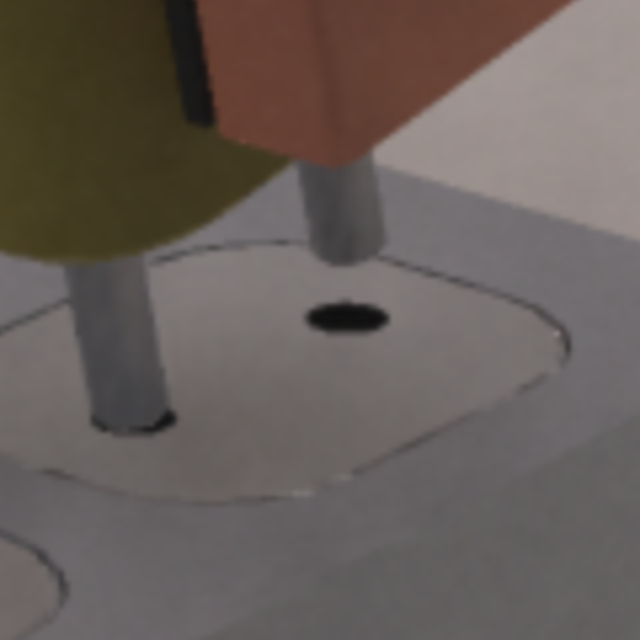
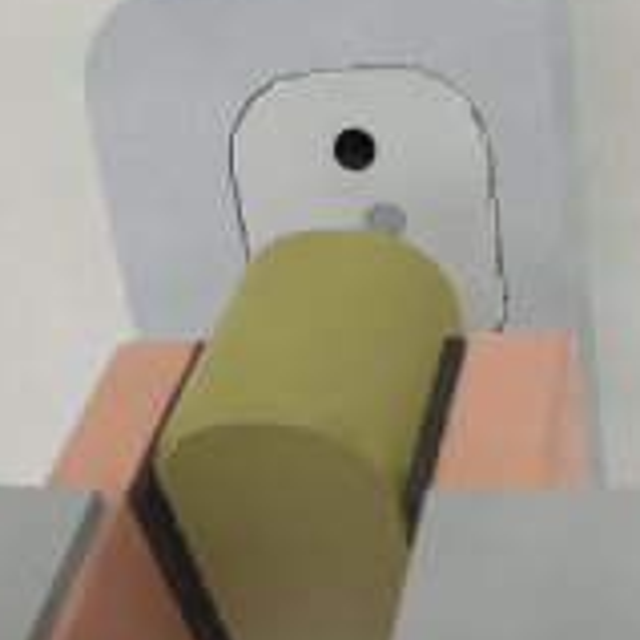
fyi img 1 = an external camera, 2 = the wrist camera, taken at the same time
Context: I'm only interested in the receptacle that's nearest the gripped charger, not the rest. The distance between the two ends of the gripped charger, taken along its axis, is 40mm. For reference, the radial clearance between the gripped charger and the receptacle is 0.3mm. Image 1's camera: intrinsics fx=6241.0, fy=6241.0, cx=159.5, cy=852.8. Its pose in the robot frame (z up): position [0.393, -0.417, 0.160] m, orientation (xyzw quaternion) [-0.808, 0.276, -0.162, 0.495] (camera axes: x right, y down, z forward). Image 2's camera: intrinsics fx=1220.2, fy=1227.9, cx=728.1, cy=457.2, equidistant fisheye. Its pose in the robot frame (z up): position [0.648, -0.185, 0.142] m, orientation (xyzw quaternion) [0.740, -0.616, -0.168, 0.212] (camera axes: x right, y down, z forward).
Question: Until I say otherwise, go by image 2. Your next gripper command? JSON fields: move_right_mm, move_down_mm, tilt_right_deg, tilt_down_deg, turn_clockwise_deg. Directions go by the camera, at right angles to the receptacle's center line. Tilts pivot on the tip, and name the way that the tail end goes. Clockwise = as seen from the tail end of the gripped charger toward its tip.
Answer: {"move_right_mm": -4.6, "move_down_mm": -5.1, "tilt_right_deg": 1, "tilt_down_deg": -12, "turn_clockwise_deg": -1}
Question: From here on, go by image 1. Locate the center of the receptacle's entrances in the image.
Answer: [242, 367]
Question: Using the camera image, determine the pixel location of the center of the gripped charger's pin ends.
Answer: [242, 331]
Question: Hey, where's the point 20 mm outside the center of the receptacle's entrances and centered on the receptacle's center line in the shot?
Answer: [240, 36]
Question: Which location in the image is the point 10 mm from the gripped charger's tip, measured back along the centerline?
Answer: [215, 177]
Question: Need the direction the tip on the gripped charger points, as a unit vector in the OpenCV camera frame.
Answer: [0.16, 0.80, 0.58]
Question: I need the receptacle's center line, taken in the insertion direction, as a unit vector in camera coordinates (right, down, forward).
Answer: [0.01, 0.89, 0.46]
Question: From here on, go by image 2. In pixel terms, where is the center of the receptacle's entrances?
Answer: [366, 232]
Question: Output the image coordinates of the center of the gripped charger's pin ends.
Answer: [401, 293]
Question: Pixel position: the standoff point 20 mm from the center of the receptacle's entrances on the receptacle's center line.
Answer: [314, 309]
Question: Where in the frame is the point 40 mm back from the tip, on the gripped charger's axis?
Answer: [309, 581]
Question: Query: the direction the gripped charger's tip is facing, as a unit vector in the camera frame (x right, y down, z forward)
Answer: [0.00, -0.69, 0.73]
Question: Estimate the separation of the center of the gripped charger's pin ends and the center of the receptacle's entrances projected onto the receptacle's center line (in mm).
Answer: 5 mm
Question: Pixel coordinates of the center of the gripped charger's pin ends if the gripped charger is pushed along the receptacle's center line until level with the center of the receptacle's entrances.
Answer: [411, 274]
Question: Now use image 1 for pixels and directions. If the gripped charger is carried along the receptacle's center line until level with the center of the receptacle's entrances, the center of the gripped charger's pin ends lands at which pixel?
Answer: [243, 414]
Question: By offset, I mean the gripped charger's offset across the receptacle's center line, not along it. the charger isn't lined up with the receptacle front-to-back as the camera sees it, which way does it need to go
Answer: back, away from the camera
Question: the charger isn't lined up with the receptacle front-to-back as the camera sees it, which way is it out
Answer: forward, toward the camera
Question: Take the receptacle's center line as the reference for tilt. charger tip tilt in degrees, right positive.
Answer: 8
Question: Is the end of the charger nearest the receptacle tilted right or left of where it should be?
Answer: right
